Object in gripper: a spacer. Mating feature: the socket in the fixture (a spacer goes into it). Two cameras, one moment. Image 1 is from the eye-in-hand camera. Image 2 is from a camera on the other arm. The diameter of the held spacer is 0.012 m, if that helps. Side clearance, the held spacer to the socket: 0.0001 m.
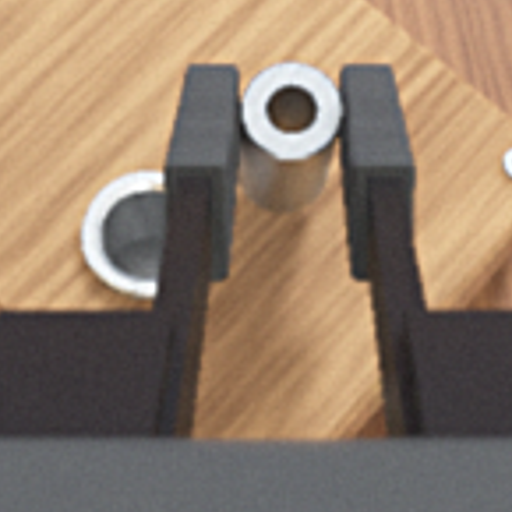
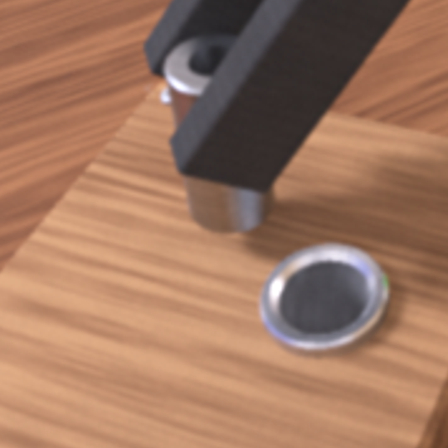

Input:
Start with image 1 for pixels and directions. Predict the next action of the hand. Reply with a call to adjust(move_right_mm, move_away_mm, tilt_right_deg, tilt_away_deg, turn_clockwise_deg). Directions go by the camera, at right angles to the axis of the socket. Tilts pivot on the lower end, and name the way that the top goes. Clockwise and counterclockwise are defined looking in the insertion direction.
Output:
adjust(-17.1, -8.4, 1, 5, 0)
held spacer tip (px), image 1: (282, 169)
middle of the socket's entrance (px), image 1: (147, 231)
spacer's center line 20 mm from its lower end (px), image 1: (289, 122)
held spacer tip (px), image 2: (232, 201)
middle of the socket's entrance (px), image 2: (323, 291)
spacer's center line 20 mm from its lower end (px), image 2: (217, 91)
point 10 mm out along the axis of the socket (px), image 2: (313, 240)
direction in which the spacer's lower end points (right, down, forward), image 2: [-0.02, 0.78, 0.62]
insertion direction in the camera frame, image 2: [0.06, 0.78, 0.63]
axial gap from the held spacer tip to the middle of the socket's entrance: 3.4 mm
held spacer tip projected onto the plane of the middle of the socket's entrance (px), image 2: (236, 218)
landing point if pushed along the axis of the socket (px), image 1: (281, 178)
